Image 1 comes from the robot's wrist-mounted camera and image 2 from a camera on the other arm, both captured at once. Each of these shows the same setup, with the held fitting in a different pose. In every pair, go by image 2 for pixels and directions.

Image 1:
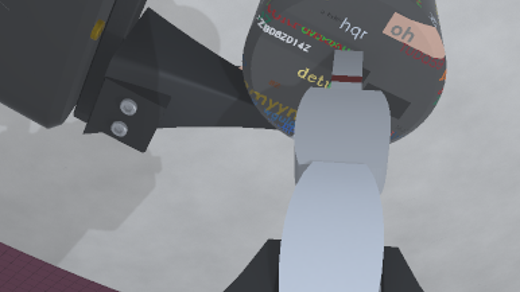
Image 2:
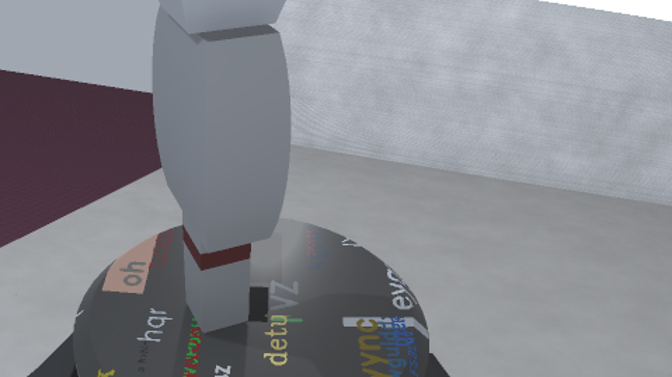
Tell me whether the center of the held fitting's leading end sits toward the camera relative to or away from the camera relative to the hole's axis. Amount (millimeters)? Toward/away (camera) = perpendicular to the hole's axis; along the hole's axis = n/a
2.0 mm toward
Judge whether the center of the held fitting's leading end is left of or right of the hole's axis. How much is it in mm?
3.3 mm left
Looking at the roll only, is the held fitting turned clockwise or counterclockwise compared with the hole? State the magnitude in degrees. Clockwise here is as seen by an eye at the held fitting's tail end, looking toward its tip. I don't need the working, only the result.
26.0° counterclockwise
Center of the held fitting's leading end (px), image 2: [216, 312]
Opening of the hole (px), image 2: [242, 303]
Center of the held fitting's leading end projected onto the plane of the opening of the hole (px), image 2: [216, 313]
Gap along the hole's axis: 0.2 mm

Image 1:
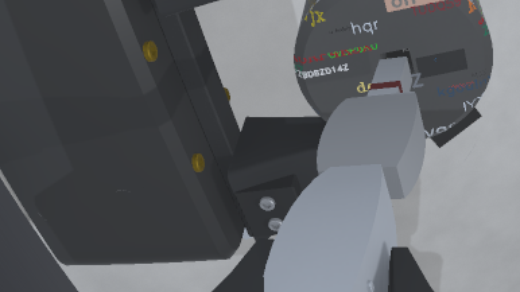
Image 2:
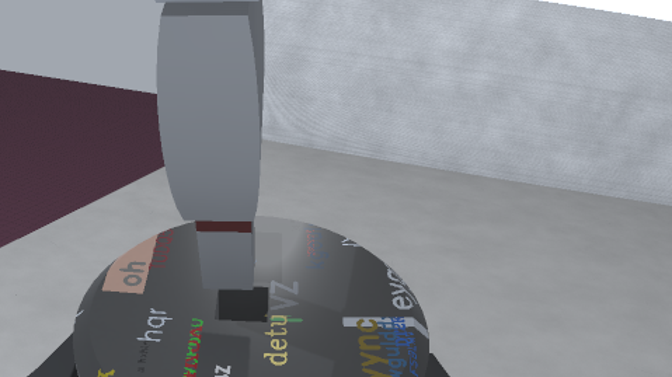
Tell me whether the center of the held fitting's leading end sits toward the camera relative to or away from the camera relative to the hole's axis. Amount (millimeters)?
0.1 mm away
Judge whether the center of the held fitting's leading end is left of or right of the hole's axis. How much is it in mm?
1.7 mm left
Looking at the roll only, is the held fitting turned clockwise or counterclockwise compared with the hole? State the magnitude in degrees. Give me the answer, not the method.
0.1° counterclockwise
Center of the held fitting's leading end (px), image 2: [229, 271]
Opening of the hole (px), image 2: [242, 303]
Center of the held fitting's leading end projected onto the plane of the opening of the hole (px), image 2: [229, 302]
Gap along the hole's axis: 5.4 mm

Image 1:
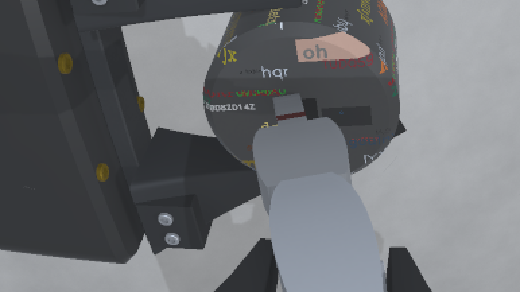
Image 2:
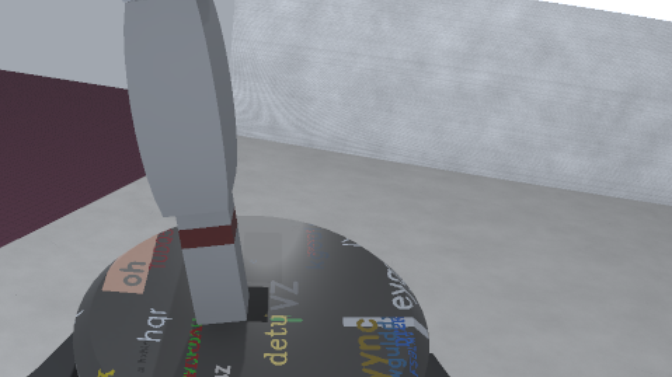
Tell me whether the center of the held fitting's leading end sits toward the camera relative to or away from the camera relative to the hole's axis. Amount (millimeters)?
3.0 mm toward
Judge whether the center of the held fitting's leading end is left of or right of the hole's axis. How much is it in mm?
2.3 mm left
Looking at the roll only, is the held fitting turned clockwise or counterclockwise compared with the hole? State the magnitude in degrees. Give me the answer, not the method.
0.6° counterclockwise
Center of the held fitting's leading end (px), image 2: [224, 311]
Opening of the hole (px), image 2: [242, 303]
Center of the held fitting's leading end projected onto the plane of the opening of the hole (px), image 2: [224, 318]
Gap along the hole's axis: 1.4 mm
